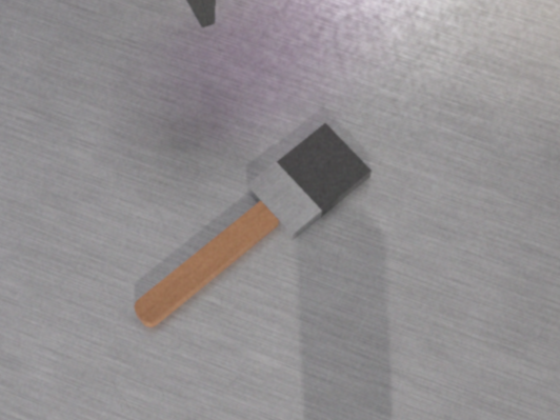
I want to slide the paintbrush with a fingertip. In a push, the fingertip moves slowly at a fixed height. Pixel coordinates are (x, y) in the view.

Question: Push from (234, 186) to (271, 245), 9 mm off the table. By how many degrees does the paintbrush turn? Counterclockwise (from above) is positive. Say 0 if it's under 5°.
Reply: 19
